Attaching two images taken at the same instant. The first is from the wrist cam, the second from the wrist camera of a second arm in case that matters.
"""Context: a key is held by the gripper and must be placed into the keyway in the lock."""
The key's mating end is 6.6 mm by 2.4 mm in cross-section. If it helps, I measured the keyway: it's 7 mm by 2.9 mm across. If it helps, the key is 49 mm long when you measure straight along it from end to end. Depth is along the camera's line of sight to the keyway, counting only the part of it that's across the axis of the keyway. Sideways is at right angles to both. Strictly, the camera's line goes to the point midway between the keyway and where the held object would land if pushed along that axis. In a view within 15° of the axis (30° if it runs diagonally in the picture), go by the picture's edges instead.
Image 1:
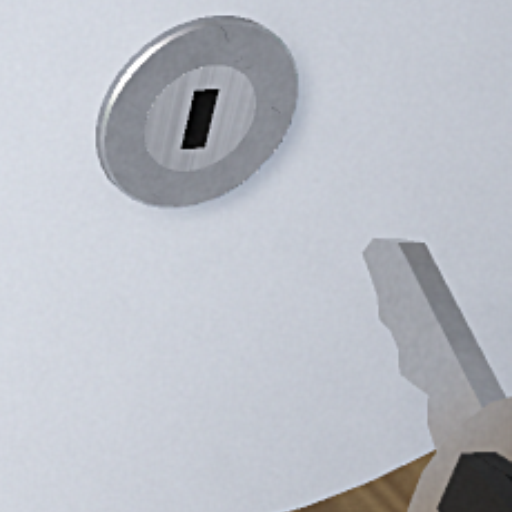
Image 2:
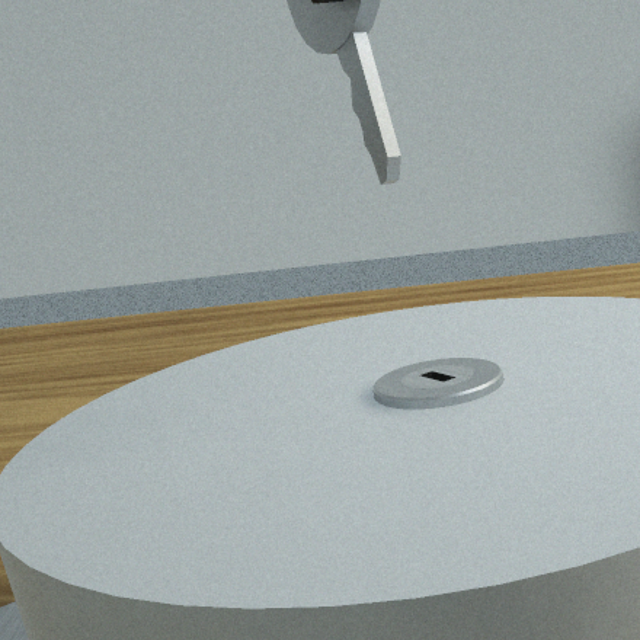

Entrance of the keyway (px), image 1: (199, 119)
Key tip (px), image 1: (380, 245)
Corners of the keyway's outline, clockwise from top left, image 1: (194, 90), (219, 88), (204, 147), (180, 149)
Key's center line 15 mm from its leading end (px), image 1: (440, 367)
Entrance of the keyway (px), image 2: (437, 376)
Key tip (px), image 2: (390, 182)
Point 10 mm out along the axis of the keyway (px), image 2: (429, 320)
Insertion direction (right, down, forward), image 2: [0.12, 0.93, 0.35]
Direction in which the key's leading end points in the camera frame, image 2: [0.27, 0.96, 0.05]
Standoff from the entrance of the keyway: 33.1 mm
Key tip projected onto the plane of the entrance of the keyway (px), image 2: (419, 380)
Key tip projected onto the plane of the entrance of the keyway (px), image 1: (223, 126)
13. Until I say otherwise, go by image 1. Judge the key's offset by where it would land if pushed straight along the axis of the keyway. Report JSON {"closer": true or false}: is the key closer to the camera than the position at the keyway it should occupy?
{"closer": false}
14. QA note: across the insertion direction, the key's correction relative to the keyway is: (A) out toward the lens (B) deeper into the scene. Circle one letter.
A
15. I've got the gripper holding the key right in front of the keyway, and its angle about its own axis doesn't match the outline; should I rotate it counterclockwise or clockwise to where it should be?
Rotate it 3.3° counterclockwise.
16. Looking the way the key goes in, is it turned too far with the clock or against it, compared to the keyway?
With it
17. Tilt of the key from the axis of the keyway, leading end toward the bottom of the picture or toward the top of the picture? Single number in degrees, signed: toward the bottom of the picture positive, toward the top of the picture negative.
-17.7
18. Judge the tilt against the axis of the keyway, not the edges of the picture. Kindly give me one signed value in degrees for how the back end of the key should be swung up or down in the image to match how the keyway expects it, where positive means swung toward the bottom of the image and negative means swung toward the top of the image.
-17.7°
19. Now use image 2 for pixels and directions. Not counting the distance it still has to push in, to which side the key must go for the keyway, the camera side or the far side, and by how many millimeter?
To the far side, 0.9 mm.
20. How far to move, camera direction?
0.9 mm away from the camera.
